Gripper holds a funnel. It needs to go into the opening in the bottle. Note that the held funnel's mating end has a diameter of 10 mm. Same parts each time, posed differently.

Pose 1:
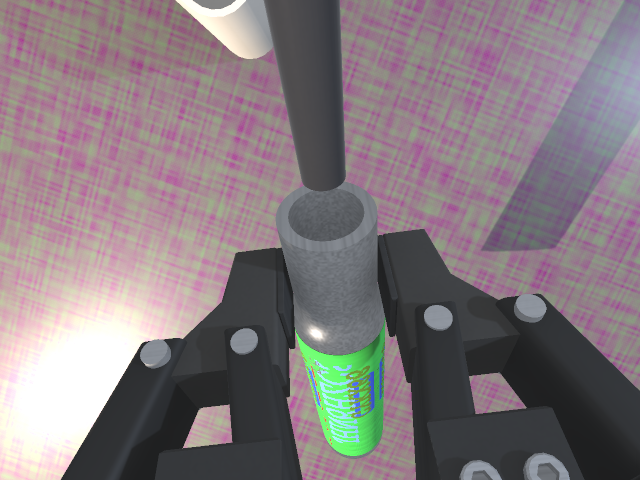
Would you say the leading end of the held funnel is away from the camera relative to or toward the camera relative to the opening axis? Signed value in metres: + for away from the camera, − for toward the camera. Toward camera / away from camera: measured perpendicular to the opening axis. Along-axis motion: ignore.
0.0015

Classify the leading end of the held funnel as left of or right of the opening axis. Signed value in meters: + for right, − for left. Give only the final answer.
0.0004

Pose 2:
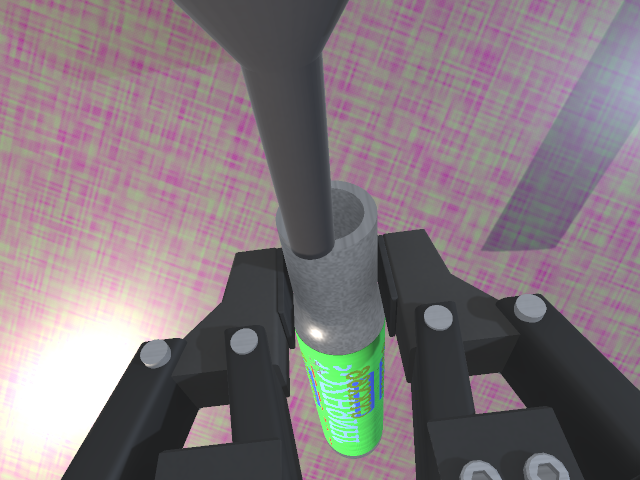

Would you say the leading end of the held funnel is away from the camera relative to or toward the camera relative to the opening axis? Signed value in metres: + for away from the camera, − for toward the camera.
-0.0072

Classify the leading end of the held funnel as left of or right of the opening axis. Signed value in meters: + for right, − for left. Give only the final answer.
-0.0032

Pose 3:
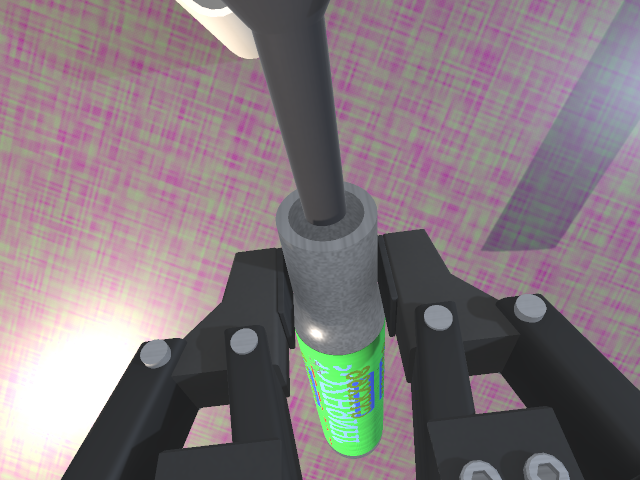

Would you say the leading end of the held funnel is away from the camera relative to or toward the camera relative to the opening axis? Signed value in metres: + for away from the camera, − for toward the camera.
-0.0002

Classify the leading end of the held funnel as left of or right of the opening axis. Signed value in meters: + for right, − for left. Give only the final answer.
0.0000

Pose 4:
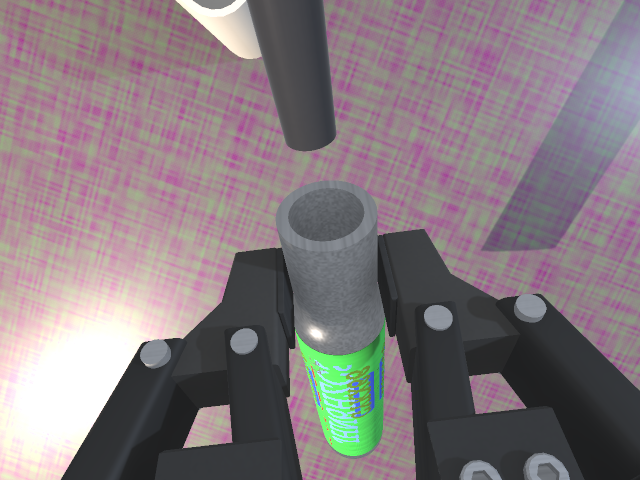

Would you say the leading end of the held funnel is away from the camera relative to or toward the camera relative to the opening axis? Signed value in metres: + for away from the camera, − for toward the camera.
-0.0021

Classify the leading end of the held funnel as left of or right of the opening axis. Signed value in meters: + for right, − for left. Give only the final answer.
-0.0009

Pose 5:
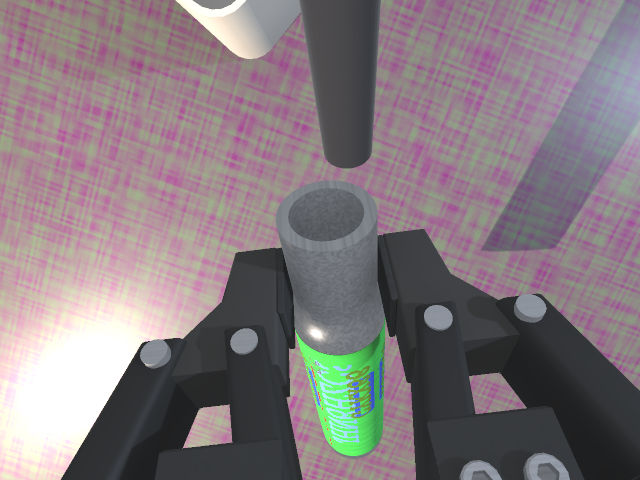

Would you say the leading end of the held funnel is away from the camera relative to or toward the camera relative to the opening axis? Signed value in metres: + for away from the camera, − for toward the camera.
0.0004

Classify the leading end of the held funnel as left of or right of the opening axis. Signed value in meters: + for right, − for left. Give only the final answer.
0.0049
